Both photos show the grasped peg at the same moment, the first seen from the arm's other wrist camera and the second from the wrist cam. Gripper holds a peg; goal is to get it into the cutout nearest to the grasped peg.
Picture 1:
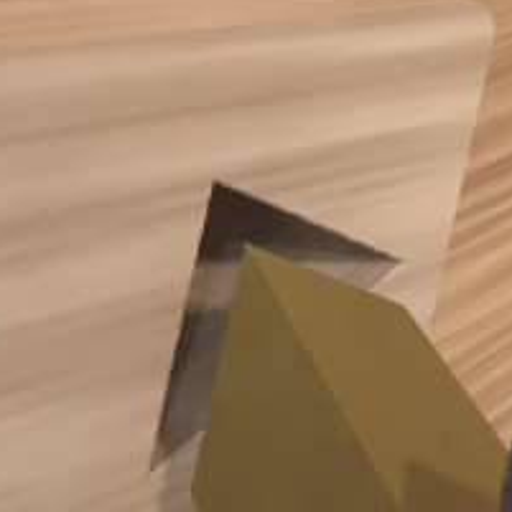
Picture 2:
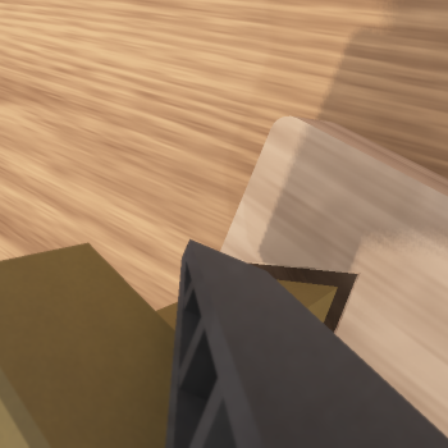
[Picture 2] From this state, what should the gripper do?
It's lined up and straight, so push it straight in.
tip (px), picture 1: (285, 344)
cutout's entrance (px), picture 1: (263, 307)
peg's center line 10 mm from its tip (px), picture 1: (325, 415)
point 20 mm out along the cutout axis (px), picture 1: (342, 446)
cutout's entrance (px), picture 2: (298, 309)
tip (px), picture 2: (289, 316)
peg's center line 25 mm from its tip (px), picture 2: (242, 347)
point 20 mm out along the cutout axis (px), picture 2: (265, 331)
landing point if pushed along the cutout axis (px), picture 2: (298, 309)
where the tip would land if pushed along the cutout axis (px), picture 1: (264, 306)
